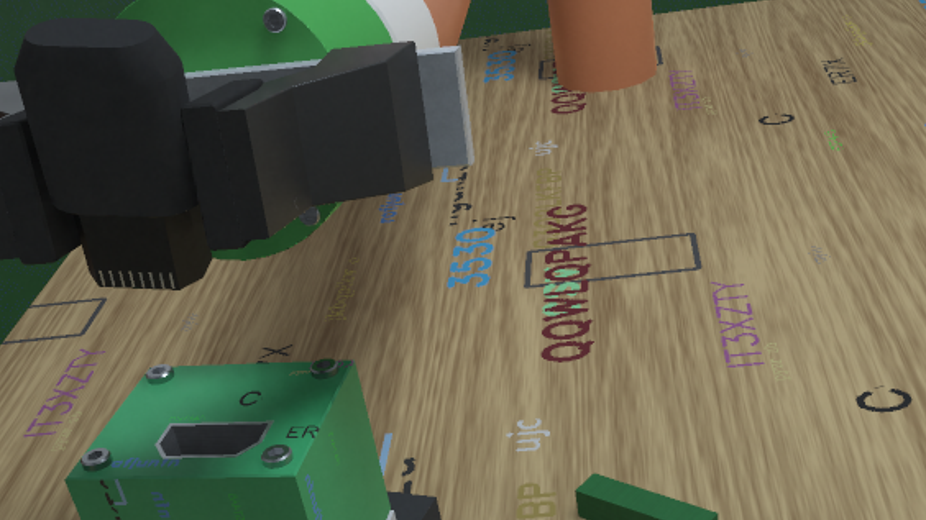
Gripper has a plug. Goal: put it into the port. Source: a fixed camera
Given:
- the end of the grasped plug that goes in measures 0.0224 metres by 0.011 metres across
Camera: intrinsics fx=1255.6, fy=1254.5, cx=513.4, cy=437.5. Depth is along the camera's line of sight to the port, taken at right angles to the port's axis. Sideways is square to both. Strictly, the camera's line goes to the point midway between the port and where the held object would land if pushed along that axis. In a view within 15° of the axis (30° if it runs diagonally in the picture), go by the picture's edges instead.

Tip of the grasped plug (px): [148, 272]
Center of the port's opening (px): [210, 439]
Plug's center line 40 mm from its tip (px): [101, 78]
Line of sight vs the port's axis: 60 degrees
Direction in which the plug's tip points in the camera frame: [0.01, 0.75, 0.66]
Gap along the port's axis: 44.1 mm
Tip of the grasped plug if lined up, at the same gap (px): [149, 256]
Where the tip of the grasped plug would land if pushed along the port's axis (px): [210, 458]

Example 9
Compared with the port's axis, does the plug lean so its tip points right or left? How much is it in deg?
Left, 4 degrees

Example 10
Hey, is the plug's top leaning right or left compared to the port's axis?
Right

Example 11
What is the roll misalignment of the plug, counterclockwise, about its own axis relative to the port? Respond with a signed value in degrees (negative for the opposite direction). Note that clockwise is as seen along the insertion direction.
4

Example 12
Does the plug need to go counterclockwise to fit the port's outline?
No

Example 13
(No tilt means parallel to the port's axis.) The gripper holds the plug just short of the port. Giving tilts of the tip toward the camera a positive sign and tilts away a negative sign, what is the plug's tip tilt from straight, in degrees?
-10°

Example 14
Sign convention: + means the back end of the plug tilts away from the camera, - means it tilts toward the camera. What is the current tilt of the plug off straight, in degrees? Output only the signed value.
-10

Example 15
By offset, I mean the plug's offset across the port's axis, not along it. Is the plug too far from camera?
No

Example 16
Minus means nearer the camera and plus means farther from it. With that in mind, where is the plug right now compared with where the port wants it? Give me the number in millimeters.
-7.5 mm
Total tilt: 11 degrees
